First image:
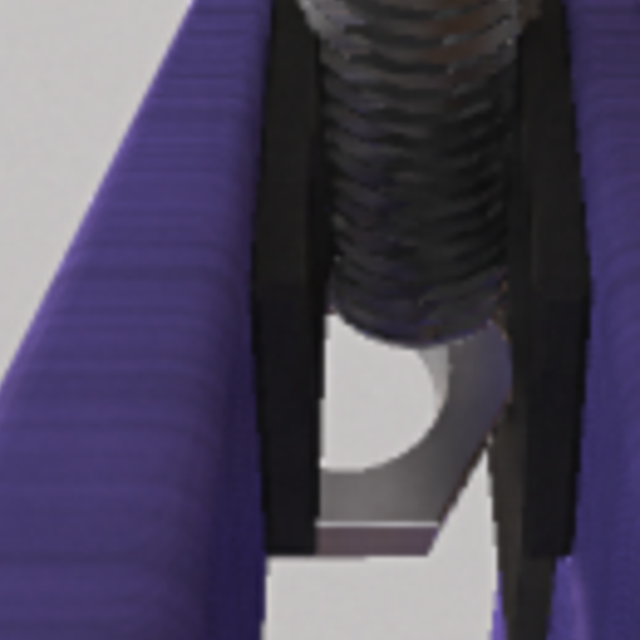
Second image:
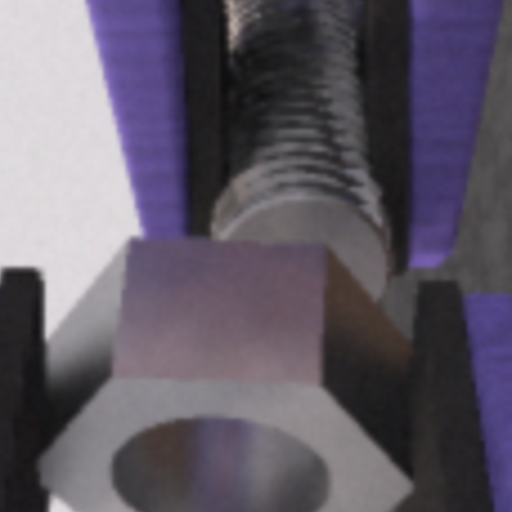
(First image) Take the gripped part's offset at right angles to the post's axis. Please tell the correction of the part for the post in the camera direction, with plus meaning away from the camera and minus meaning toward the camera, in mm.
+1.0 mm
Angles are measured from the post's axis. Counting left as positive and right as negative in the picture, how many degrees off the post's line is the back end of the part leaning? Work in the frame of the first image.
3.3°
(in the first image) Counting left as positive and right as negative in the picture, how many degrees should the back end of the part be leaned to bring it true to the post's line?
-3.3°
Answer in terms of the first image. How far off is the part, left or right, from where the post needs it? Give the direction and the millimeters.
4.4 mm left
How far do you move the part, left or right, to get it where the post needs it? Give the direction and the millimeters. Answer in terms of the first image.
4.4 mm right
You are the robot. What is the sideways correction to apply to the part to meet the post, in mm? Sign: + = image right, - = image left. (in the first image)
+4.4 mm
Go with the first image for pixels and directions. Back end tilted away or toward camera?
away
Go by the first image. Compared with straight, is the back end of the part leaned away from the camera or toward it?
Away from the camera
